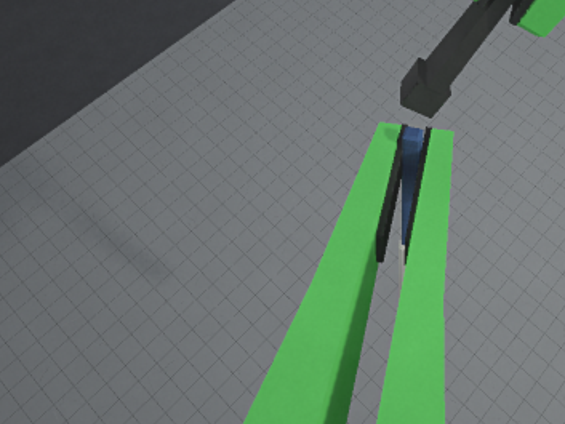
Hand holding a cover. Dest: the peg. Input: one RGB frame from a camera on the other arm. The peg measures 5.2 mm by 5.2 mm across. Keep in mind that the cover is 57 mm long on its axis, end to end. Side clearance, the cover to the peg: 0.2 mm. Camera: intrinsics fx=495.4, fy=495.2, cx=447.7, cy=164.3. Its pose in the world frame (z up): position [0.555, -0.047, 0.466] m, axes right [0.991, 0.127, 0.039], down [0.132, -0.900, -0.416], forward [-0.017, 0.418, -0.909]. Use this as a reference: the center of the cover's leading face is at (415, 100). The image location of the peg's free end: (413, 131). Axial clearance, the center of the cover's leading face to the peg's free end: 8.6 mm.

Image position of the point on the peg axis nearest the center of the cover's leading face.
(413, 108)
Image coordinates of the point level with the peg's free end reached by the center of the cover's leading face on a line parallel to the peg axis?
(415, 123)
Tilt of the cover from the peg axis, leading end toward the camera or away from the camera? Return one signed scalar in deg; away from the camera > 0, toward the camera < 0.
1
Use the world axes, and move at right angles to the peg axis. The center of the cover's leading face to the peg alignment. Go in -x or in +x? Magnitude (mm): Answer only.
0.1 mm -x
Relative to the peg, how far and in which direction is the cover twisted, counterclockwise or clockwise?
It's twisted 13° counterclockwise.
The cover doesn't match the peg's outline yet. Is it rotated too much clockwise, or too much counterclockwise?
It's rotated too much counterclockwise.
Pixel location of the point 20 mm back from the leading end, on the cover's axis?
(457, 47)
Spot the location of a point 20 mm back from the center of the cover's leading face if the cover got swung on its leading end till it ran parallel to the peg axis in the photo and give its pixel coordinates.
(418, 36)
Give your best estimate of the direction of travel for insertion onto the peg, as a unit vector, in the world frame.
[0.00, -0.30, -0.95]
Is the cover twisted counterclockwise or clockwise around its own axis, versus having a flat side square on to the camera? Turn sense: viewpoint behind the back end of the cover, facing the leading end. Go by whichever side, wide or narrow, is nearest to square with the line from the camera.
Counterclockwise
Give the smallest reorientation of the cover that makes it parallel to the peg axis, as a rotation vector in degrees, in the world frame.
[3, -27, 9]
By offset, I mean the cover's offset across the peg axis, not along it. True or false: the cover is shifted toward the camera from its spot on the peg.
False
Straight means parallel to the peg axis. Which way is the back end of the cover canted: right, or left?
It's canted right.
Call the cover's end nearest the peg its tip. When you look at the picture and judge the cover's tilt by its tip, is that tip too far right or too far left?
The tip is too far left.
